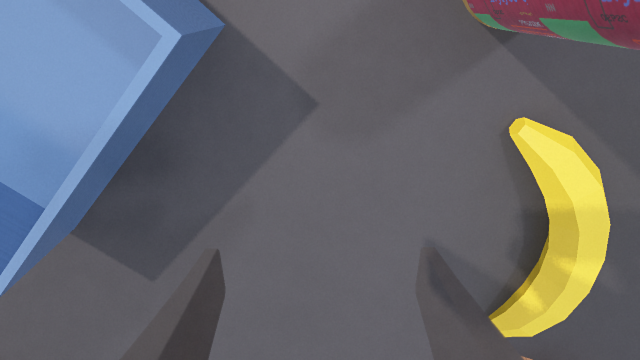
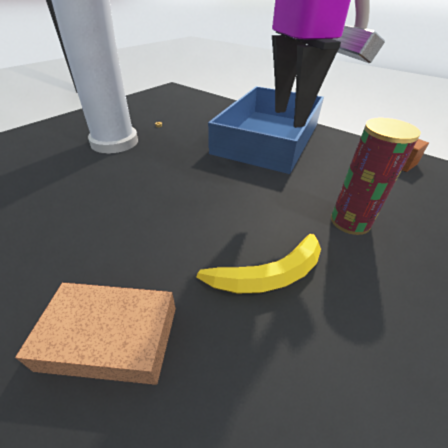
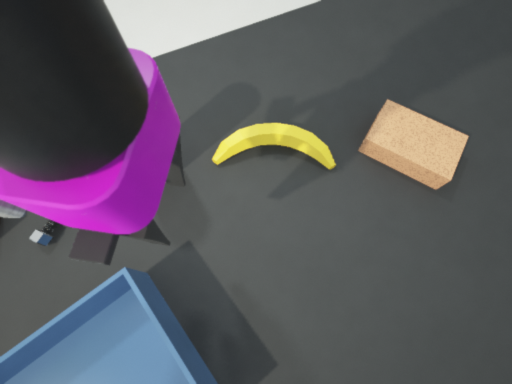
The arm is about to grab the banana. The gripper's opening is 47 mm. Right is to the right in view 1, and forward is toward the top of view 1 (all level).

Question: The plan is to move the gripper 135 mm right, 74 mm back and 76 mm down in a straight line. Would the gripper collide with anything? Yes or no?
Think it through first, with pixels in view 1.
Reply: Path of the gripper's tip: (320, 268) to (576, 281)
Height above the table: 116 mm to 40 mm
Nothing is in the way.
Answer: No
